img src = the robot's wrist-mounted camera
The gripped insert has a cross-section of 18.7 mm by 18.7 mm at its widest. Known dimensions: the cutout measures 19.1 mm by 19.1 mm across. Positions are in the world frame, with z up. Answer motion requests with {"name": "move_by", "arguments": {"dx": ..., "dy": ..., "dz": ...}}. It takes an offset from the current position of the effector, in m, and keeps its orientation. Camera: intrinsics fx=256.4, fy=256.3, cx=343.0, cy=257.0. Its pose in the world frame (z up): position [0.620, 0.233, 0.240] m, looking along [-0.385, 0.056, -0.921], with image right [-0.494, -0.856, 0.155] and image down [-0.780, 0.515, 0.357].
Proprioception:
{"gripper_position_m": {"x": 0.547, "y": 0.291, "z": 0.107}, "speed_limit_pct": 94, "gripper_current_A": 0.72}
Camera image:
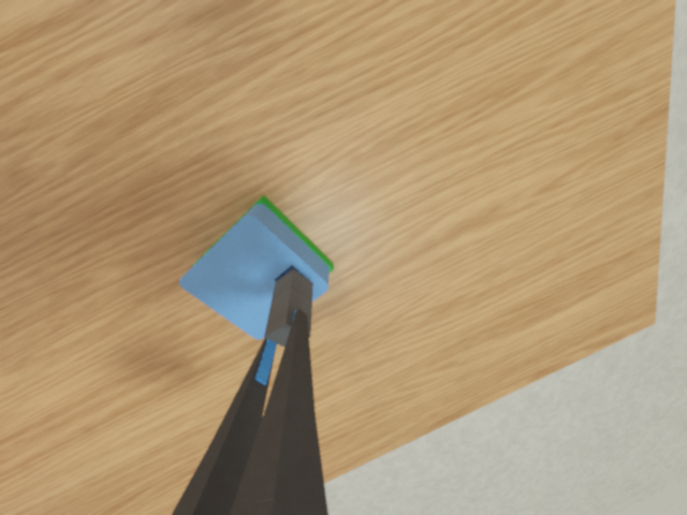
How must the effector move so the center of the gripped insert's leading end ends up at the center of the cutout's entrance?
{"name": "move_by", "arguments": {"dx": 0.000, "dy": 0.002, "dz": -0.005}}

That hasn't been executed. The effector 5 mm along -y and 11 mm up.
{"name": "move_by", "arguments": {"dx": 0.000, "dy": -0.005, "dz": 0.011}}
